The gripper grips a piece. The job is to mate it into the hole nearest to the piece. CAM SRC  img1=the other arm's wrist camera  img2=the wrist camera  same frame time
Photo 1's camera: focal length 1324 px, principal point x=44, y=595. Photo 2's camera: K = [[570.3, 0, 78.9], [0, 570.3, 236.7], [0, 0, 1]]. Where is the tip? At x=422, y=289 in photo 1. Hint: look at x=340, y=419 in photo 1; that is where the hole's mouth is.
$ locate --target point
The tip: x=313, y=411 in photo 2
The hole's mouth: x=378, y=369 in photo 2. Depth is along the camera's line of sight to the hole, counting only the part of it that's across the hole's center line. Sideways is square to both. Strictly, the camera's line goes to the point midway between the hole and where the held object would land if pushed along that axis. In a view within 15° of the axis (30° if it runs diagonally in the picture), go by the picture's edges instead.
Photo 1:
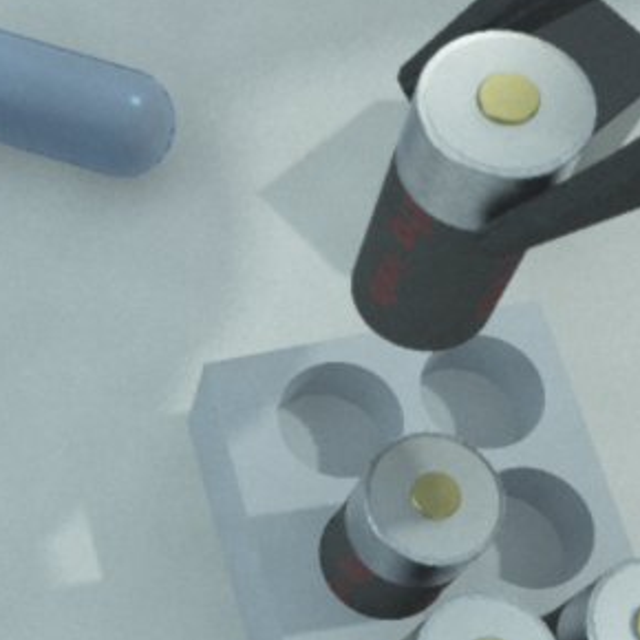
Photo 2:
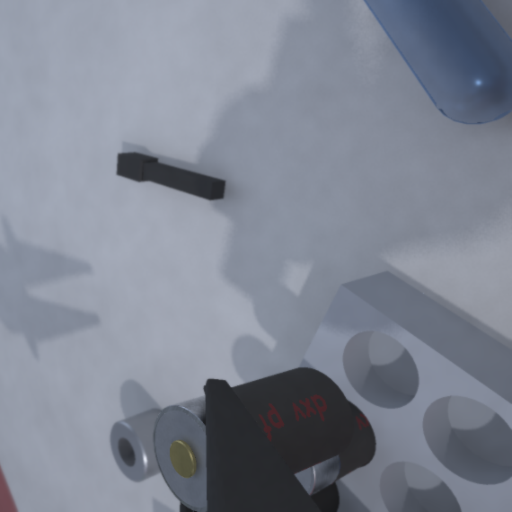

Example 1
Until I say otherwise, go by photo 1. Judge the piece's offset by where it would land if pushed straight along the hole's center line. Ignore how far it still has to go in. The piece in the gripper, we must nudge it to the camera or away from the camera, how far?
To the camera, 6.5 mm.
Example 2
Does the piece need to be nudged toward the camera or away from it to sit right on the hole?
Toward it
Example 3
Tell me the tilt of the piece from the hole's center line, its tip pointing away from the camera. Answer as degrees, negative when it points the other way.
0
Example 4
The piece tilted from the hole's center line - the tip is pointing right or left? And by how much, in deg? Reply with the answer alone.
3° right
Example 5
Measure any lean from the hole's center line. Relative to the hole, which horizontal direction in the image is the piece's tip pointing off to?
Right
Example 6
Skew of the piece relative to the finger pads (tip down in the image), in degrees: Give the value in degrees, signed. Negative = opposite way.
3
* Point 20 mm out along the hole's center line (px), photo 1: x=364, y=376
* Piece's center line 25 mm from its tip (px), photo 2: x=254, y=432
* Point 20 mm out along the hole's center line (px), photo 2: x=343, y=385
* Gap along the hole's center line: 44.7 mm
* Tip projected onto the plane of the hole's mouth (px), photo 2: x=397, y=372
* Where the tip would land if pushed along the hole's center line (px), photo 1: x=360, y=397
